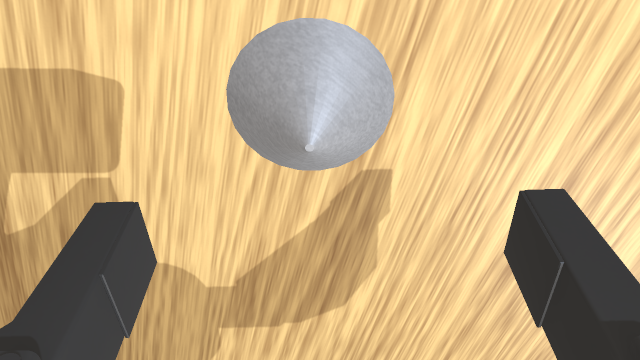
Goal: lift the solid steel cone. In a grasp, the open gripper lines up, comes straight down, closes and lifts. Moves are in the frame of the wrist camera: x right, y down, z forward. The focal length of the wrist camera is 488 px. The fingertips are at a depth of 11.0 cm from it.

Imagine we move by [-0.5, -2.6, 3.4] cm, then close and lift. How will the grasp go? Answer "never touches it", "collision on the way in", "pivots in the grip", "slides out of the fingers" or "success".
slides out of the fingers

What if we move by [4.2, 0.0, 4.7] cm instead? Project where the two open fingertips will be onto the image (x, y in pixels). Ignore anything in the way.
[327, 217] and [582, 209]
